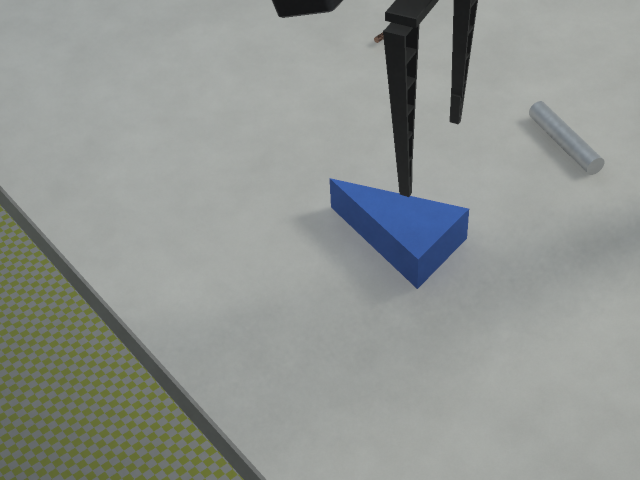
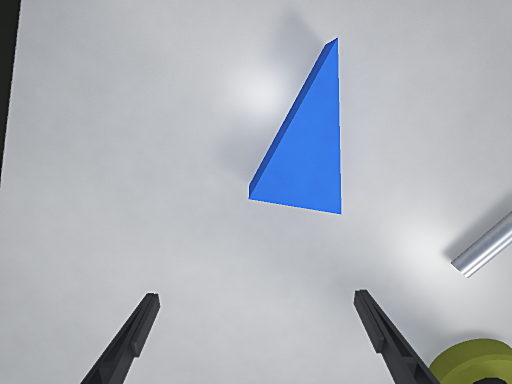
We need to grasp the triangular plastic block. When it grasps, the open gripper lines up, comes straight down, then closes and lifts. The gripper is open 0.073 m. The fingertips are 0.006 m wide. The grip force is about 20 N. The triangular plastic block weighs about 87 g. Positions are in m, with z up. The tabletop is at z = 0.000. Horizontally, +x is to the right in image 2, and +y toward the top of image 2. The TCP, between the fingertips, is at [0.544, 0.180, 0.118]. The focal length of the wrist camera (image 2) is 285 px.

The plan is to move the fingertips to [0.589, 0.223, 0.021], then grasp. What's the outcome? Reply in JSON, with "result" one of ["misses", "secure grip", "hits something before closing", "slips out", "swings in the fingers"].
{"result": "secure grip"}
